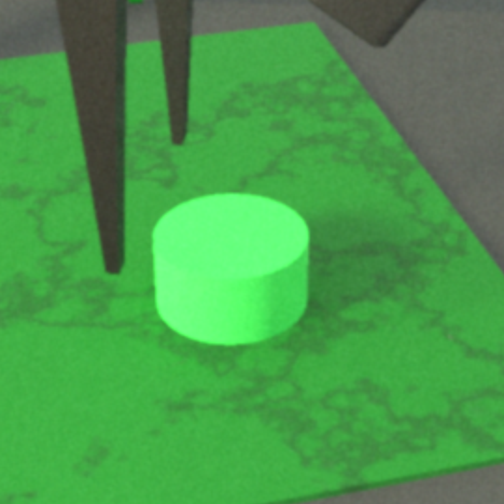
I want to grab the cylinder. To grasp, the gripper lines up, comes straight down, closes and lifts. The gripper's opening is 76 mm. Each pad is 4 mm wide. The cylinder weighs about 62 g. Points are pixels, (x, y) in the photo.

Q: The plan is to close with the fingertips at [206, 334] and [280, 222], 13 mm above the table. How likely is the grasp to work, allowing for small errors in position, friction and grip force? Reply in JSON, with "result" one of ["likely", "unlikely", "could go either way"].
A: {"result": "likely"}
